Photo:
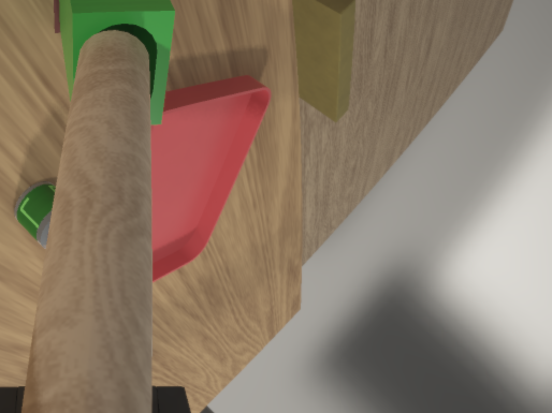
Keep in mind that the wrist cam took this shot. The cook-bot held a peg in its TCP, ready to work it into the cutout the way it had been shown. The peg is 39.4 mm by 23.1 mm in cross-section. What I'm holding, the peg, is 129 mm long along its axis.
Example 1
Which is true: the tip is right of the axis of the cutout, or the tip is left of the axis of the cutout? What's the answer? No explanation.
Left

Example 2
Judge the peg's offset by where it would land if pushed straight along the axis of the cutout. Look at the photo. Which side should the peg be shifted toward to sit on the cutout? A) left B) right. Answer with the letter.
B

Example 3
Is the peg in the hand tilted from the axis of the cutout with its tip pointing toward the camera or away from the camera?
Away

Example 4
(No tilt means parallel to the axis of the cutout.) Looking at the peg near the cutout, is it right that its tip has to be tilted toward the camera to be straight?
Yes

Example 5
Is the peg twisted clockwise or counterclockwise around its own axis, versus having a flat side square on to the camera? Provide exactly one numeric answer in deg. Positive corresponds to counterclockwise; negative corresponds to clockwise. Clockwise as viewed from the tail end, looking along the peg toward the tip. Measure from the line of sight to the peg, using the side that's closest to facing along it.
1

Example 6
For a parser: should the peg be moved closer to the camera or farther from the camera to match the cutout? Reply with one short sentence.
It should be moved farther from the camera.

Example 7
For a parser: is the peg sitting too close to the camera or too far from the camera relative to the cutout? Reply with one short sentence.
It is too close to the camera.

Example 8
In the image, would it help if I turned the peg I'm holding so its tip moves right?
No
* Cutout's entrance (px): [121, 73]
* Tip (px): [112, 82]
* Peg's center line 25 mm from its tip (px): [109, 124]
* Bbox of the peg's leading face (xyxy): [78, 30, 148, 128]
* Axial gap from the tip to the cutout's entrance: 5.3 mm
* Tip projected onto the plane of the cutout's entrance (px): [110, 73]
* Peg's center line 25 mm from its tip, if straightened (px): [124, 129]
